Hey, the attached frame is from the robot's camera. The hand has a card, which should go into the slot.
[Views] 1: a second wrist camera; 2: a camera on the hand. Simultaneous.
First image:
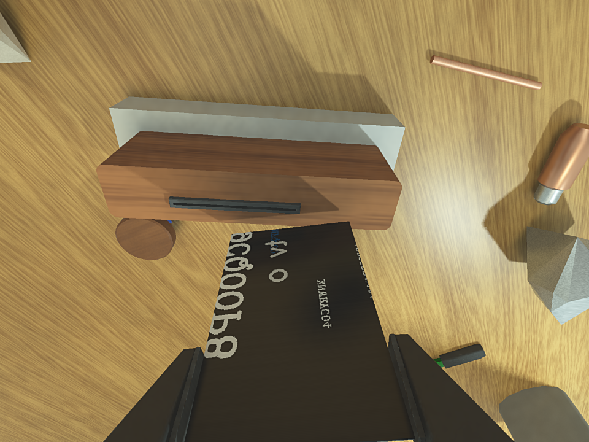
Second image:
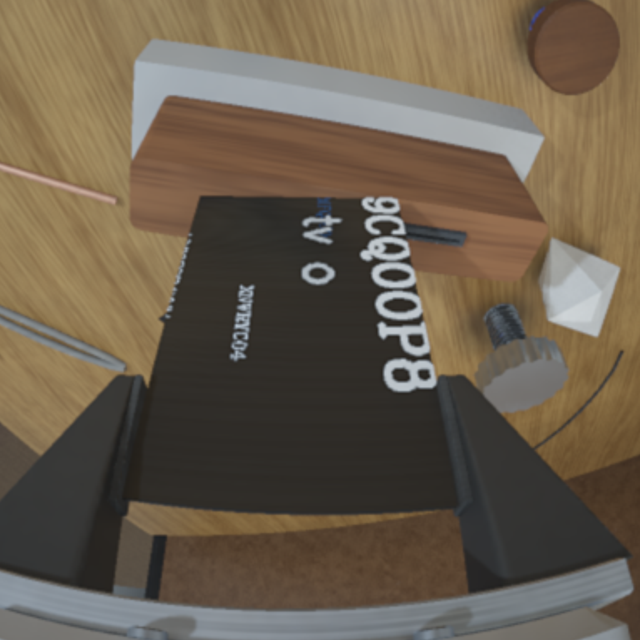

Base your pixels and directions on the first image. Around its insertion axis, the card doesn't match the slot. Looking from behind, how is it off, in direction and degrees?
Counter-clockwise by 10°
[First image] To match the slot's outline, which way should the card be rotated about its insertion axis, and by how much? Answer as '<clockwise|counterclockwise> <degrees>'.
clockwise 10
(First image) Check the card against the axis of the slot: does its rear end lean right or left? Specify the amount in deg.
1 degree right
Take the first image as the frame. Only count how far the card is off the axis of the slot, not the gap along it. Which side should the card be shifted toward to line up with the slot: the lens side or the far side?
the lens side
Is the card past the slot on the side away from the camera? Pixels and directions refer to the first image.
Yes
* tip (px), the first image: (290, 228)
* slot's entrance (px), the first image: (235, 207)
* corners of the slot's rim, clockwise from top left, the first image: (175, 202), (294, 208), (294, 211), (175, 205)
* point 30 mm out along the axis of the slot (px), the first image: (223, 250)
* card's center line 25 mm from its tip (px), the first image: (291, 265)
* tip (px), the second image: (298, 197)
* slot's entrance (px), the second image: (376, 229)
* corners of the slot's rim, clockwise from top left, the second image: (288, 214), (457, 239), (456, 242), (287, 217)
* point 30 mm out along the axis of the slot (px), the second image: (389, 304)
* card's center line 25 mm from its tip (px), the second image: (296, 259)
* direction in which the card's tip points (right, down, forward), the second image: [0.03, -0.56, 0.83]
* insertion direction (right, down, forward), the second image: [0.01, -0.57, 0.82]
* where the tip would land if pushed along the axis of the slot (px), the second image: (298, 193)
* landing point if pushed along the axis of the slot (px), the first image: (290, 225)
